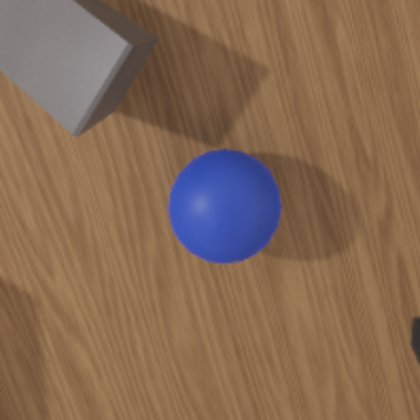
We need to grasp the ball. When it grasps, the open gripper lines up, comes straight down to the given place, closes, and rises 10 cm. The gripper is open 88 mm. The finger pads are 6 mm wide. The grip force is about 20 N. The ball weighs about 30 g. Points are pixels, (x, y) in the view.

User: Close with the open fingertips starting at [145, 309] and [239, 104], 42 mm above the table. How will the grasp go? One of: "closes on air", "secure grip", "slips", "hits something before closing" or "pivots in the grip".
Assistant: slips
